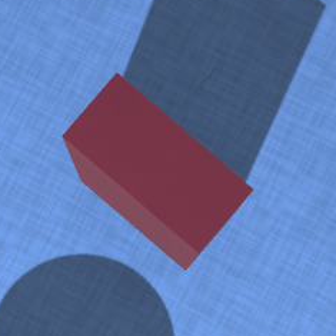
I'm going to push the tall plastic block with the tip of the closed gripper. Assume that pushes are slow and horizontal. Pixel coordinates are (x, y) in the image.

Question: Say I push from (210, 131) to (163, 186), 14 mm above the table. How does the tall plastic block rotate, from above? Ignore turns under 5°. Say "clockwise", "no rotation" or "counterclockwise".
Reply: no rotation
